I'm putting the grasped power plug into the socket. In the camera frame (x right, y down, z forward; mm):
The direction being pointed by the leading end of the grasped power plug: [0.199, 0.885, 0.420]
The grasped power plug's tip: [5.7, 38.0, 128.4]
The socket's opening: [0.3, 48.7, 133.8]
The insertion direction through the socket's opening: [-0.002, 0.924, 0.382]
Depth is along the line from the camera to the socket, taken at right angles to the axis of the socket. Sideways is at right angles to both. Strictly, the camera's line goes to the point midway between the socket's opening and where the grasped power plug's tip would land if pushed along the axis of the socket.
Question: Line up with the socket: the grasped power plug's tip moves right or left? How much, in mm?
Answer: left, 5.4 mm

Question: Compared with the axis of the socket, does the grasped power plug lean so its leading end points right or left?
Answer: right

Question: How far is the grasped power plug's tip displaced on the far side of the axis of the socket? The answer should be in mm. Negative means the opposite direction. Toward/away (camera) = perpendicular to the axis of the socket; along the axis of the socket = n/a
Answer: -0.8

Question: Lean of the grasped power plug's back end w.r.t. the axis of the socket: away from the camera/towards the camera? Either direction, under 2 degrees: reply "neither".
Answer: towards
